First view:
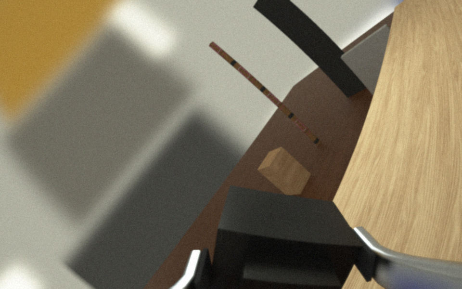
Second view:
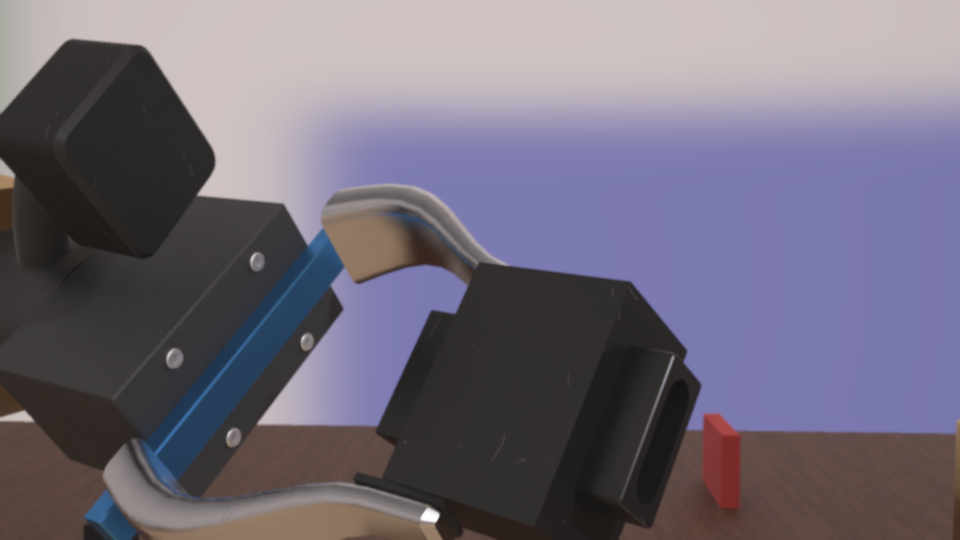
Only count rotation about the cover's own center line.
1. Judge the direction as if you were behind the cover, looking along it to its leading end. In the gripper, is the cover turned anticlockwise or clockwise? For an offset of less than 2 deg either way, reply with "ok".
clockwise
